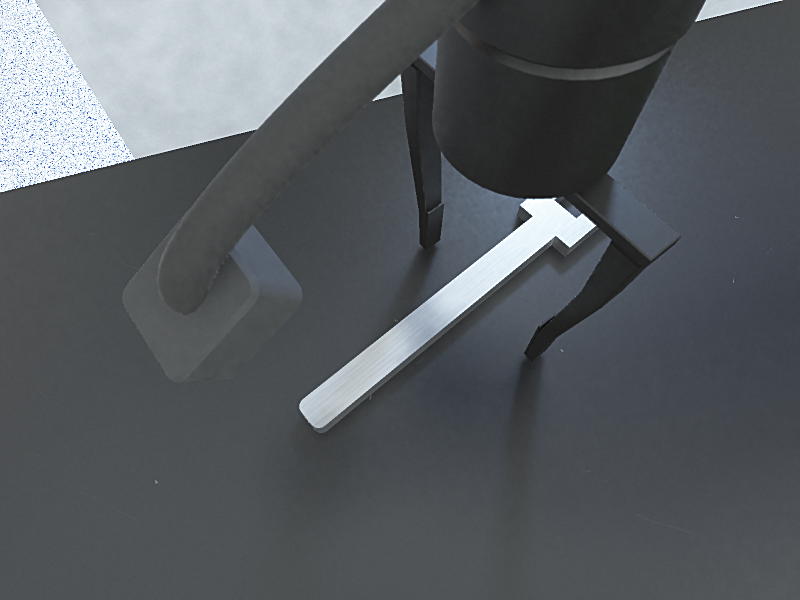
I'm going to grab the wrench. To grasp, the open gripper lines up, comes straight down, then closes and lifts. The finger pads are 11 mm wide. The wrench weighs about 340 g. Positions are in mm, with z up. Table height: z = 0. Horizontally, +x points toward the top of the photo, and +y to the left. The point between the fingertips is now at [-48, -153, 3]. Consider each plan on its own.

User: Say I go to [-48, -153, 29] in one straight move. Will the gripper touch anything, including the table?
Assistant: No

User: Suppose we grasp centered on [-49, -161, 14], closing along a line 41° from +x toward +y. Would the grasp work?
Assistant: No.

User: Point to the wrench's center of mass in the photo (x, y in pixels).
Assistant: [474, 285]

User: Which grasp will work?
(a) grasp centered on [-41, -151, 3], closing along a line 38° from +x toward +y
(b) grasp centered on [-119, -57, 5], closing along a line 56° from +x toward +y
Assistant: (a)

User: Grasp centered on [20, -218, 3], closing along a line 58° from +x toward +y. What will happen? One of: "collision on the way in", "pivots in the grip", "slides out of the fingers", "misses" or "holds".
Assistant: pivots in the grip

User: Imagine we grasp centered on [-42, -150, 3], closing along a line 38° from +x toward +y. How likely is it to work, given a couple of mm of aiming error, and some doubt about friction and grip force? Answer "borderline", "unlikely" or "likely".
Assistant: likely
